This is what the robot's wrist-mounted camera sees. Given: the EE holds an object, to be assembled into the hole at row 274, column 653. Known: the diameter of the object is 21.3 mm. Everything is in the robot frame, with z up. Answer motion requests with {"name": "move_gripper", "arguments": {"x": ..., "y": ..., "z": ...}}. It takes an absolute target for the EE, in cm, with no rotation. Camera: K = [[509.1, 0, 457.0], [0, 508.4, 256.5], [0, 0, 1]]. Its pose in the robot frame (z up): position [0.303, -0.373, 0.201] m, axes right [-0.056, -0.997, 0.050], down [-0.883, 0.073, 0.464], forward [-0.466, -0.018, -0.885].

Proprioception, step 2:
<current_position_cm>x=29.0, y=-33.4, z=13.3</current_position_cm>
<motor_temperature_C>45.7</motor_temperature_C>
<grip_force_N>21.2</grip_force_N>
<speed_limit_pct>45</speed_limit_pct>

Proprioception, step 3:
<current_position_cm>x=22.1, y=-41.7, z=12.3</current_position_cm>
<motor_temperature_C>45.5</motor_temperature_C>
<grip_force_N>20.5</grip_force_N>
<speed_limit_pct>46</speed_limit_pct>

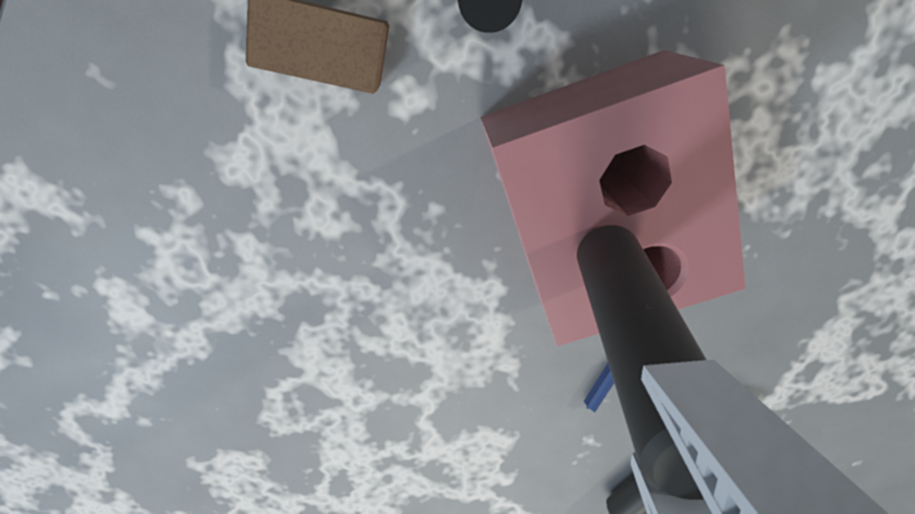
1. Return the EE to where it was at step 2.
{"name": "move_gripper", "arguments": {"x": 29.0, "y": -33.4, "z": 13.3}}
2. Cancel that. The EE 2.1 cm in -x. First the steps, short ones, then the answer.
Now at x=22.1, y=-41.7, z=12.3
Move by x=-2.1, y=0.0, z=0.0
x: 22.1 - 2.1 = 20.0
y: -41.7 + 0.0 = -41.7
z: 12.3 + 0.0 = 12.3
=> {"name": "move_gripper", "arguments": {"x": 20.0, "y": -41.7, "z": 12.3}}
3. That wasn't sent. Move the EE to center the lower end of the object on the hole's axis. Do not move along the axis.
{"name": "move_gripper", "arguments": {"x": 20.9, "y": -43.5, "z": 12.3}}
